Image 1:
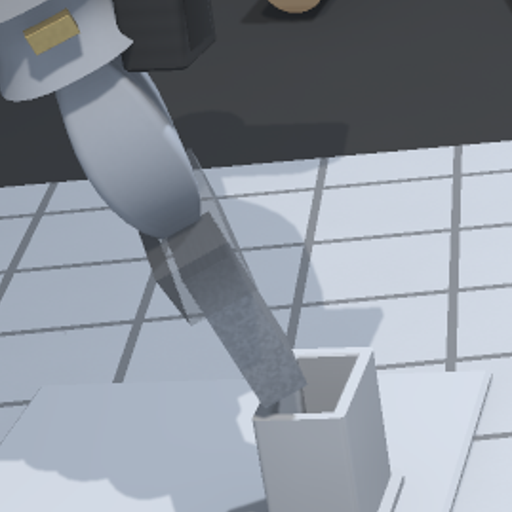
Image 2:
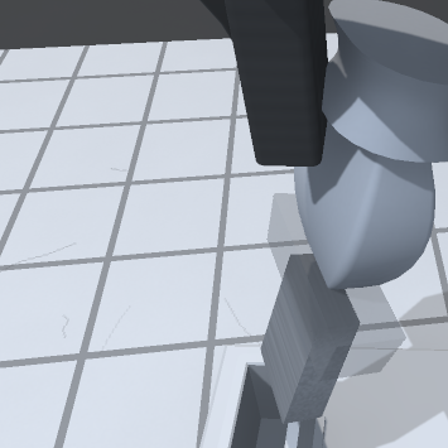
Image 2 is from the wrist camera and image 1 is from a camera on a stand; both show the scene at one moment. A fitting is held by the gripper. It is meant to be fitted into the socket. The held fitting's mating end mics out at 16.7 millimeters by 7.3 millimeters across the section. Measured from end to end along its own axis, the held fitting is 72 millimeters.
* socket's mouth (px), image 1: (314, 382)
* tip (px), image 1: (276, 372)
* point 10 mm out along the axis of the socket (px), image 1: (305, 324)
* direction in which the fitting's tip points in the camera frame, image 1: [0.35, 0.77, 0.53]
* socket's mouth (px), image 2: (263, 410)
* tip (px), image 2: (289, 384)
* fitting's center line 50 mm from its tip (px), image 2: (366, 168)
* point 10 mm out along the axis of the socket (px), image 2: (257, 382)
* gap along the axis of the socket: 4 mm
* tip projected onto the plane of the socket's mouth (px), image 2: (290, 394)
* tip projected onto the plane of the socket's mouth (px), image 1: (279, 393)

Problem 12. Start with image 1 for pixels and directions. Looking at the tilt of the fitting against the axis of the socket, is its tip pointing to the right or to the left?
right

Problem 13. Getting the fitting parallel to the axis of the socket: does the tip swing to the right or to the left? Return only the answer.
left

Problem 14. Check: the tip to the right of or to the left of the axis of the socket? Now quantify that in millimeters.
left, 5 mm

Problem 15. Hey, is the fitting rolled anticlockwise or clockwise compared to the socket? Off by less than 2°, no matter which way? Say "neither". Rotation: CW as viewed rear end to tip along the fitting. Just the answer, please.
anticlockwise

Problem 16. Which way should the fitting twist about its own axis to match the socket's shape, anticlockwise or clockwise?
clockwise

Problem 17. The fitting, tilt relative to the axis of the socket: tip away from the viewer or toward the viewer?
away

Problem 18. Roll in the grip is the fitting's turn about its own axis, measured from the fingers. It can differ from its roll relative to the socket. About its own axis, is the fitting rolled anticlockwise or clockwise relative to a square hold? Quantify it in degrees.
anticlockwise, 25°

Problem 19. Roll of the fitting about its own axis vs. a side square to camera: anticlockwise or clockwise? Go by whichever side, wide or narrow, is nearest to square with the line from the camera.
clockwise

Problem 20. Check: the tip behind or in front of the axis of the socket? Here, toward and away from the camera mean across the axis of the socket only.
in front

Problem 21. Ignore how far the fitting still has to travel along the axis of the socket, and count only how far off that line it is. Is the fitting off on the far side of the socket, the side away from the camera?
No
